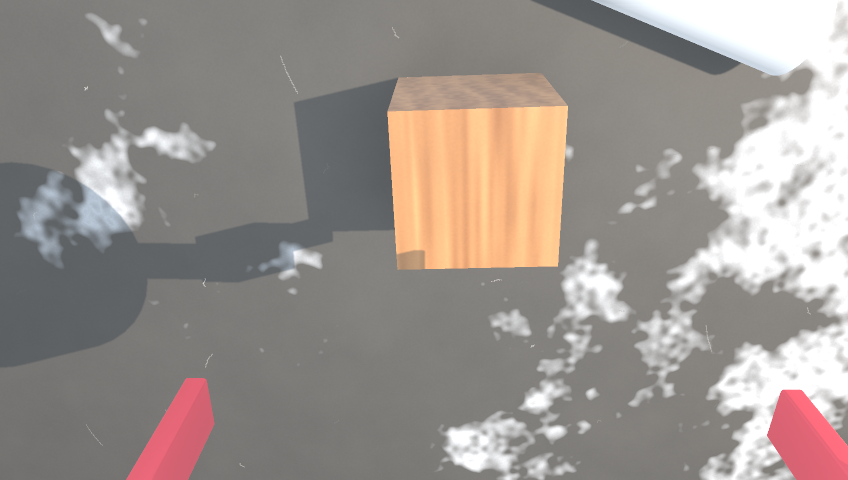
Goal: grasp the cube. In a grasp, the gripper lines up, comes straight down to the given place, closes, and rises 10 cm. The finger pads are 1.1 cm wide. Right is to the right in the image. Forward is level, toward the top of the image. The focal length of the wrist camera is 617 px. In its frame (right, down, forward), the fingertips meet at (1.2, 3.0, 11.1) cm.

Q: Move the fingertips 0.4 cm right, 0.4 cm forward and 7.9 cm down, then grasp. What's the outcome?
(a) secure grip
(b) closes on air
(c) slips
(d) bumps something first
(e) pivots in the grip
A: b

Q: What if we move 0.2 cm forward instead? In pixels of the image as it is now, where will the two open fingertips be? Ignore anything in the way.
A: (210, 393) and (774, 404)
